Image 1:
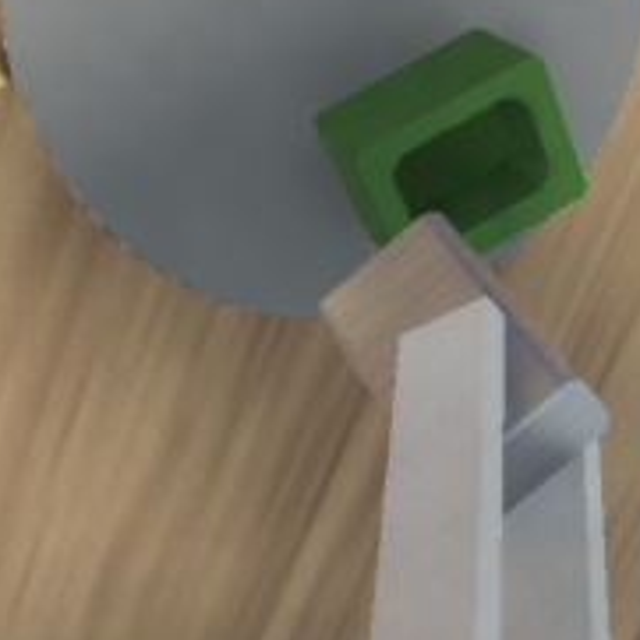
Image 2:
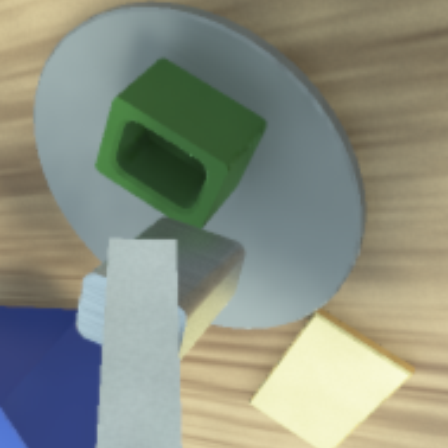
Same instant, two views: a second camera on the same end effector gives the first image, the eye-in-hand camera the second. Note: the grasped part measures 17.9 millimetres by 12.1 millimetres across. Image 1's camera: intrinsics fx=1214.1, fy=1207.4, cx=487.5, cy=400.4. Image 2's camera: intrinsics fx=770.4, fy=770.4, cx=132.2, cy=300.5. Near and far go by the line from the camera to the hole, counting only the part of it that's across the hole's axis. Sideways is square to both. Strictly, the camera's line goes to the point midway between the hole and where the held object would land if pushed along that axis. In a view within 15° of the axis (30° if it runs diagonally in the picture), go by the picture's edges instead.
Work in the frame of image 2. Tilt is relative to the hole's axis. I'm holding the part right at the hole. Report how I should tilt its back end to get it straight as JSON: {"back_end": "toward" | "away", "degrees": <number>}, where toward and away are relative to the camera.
{"back_end": "away", "degrees": 19}
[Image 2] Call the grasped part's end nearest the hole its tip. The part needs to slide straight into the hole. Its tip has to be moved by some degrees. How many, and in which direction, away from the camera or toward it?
19 degrees, toward the camera.
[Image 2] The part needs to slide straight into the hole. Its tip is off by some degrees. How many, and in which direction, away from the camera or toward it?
19 degrees, away from the camera.
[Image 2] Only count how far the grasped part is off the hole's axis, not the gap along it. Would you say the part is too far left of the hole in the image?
No
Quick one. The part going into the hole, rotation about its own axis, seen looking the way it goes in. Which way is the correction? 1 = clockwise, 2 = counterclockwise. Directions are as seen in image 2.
1
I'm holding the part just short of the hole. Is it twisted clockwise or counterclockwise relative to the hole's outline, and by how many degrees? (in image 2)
Counterclockwise, 15 degrees.
